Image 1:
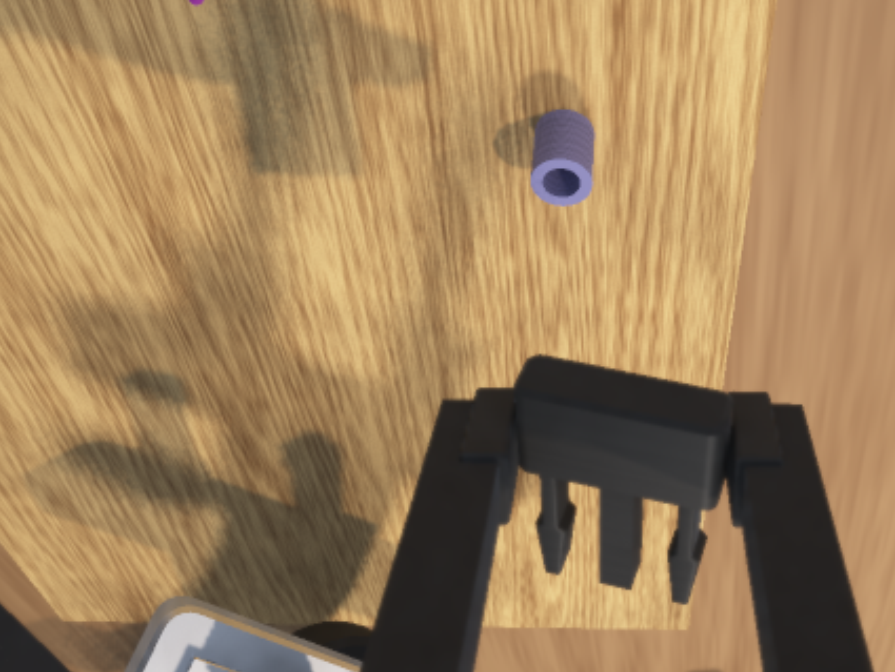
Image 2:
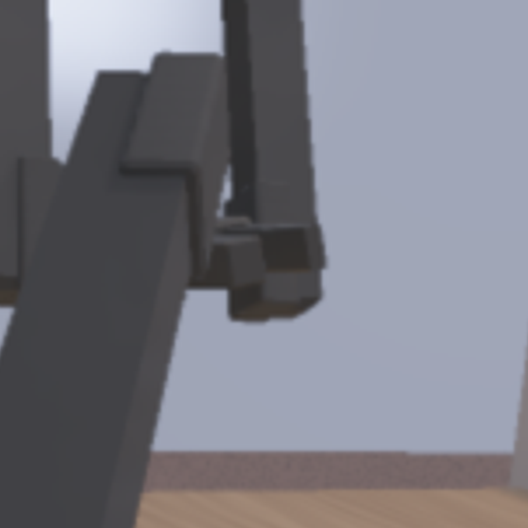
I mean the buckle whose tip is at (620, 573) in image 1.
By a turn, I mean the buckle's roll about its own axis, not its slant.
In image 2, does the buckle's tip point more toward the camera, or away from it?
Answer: toward

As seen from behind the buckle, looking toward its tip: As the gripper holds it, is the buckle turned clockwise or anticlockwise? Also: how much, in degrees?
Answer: clockwise, 15°

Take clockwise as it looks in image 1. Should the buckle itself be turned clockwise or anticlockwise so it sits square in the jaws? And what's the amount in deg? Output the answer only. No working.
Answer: anticlockwise, 15°

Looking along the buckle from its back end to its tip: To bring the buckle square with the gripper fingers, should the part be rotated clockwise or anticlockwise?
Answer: anticlockwise
